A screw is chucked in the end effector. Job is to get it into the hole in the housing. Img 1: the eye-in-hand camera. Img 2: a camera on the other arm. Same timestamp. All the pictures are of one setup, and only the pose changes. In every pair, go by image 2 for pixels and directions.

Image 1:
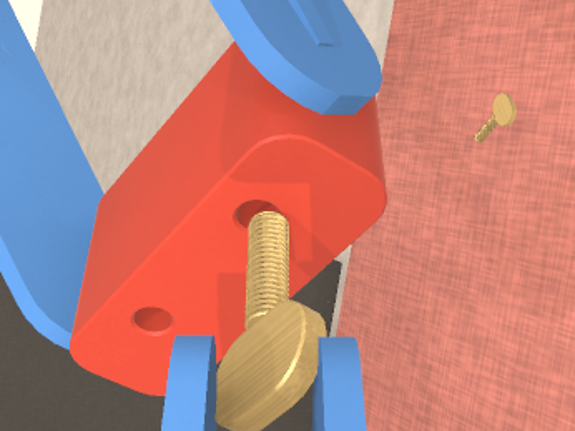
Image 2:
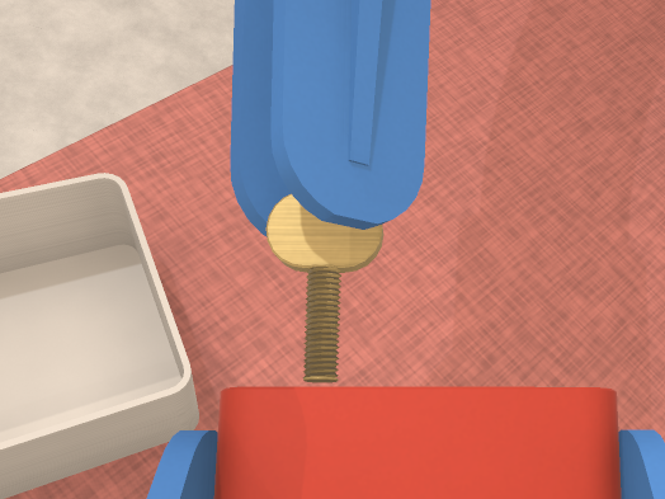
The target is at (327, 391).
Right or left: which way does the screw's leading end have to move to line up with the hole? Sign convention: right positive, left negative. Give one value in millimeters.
+0.9
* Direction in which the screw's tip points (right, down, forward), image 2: [0.00, 0.98, -0.19]

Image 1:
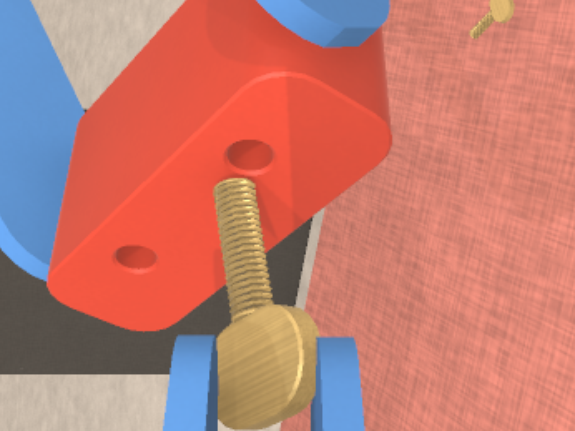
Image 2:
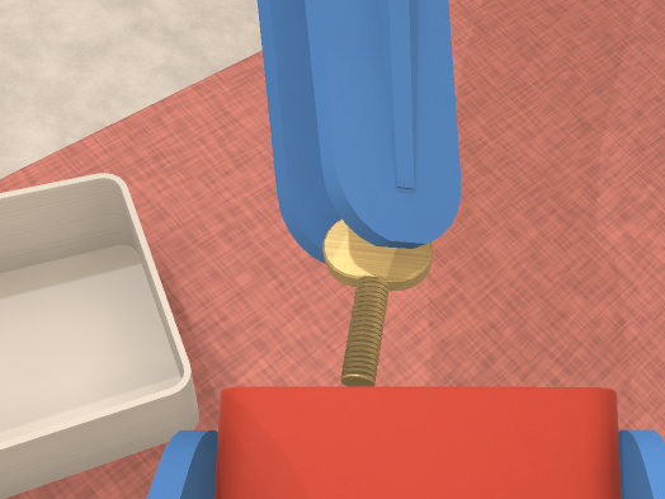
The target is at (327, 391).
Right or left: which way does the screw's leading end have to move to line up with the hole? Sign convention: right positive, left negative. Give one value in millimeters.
-4.1
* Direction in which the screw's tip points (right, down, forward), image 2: [-0.08, 0.88, -0.47]

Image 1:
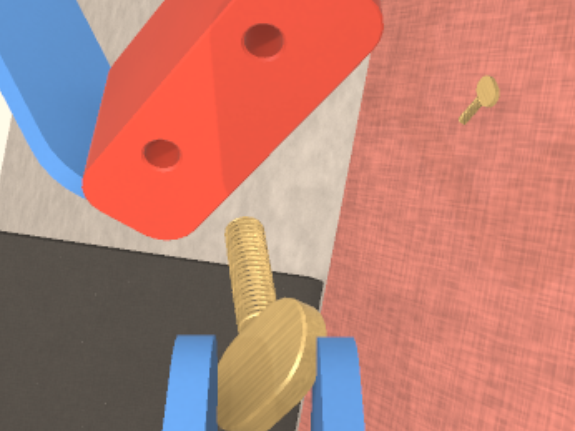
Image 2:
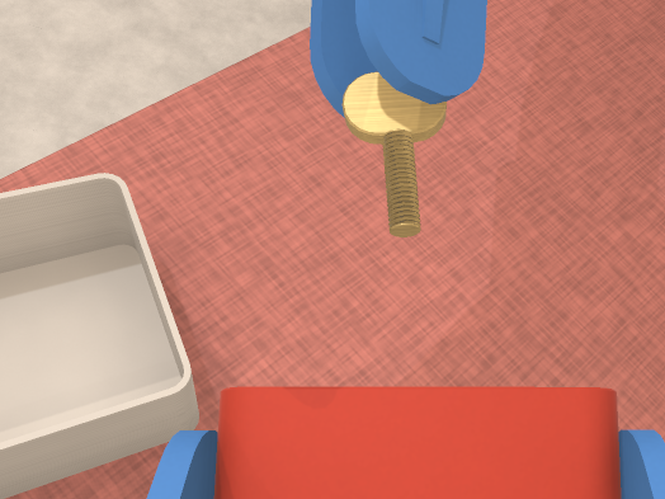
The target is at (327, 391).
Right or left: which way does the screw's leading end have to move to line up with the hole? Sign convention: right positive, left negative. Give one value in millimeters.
-10.7
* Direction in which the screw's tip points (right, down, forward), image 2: [0.10, 0.95, -0.29]
